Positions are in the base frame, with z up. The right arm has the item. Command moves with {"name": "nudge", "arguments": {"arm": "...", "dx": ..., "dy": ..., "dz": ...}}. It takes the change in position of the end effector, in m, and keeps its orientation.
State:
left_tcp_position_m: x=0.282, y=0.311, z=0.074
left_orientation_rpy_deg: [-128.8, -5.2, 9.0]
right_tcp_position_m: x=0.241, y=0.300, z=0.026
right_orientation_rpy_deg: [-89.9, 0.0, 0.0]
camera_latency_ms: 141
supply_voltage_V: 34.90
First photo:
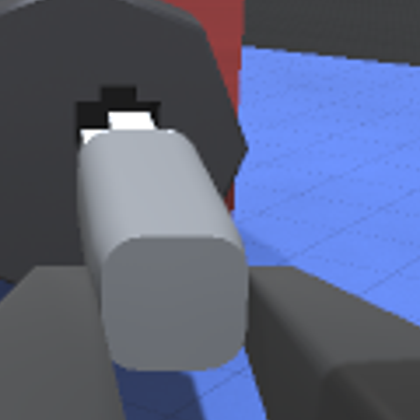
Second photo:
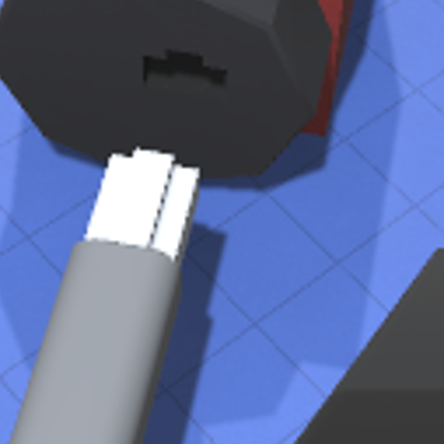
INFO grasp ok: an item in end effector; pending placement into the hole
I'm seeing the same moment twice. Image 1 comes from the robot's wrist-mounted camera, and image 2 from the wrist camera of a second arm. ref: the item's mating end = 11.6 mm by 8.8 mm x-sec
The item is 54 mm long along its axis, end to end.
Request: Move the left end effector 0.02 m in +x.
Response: {"name": "nudge", "arguments": {"arm": "left", "dx": 0.020, "dy": 0.000, "dz": 0.000}}
